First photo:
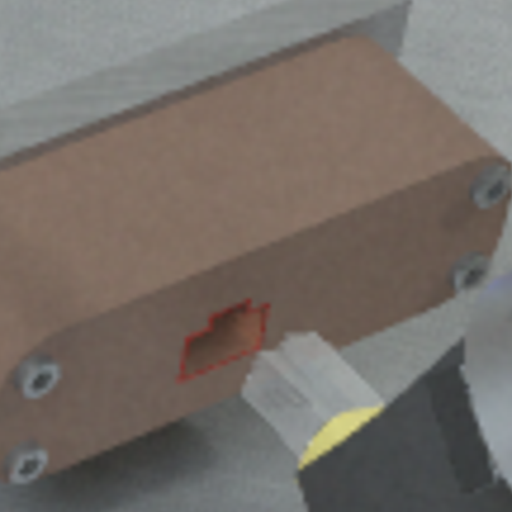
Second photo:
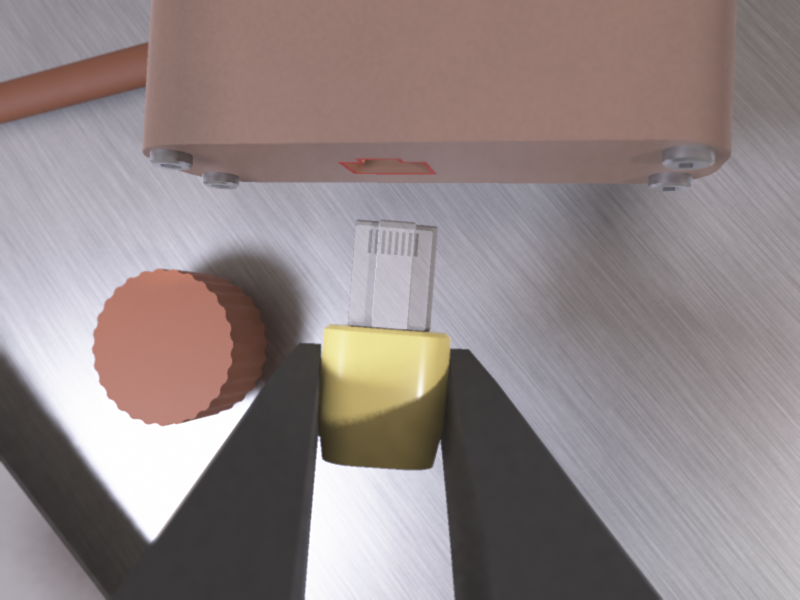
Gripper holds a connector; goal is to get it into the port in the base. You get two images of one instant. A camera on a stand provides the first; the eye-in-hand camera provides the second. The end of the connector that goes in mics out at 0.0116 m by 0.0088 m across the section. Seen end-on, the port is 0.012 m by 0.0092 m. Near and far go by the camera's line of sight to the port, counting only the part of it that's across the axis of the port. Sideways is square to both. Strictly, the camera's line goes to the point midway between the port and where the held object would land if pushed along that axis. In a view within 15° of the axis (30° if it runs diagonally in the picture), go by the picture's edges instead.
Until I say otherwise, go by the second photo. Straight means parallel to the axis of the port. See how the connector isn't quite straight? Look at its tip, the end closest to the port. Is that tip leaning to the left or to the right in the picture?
Right

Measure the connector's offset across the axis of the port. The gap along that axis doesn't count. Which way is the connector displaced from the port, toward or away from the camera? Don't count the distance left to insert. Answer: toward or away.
toward

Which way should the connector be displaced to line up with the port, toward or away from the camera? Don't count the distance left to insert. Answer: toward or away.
away

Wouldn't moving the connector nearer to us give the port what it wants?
No

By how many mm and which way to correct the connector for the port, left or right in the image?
1.5 mm left

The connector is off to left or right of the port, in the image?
Right

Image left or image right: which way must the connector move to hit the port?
Image left
